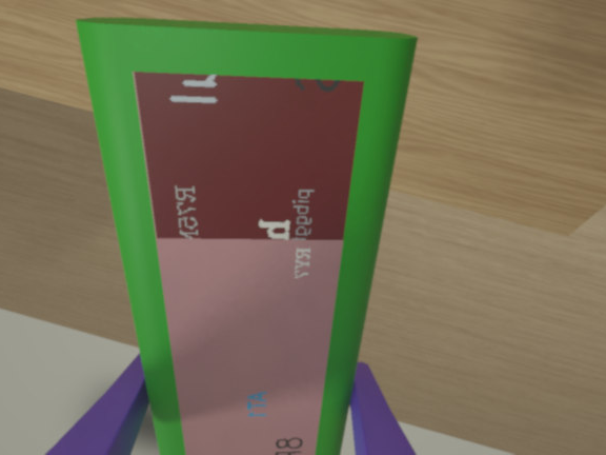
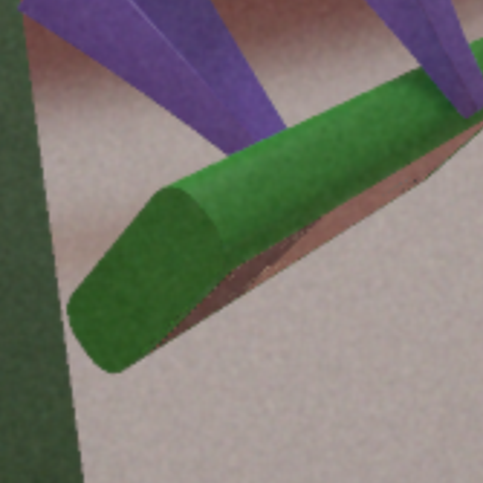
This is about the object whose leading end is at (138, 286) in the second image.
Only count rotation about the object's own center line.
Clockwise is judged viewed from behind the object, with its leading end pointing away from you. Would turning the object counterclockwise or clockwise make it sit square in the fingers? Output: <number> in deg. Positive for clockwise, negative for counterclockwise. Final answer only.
-5
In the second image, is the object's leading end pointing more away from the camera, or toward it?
Toward
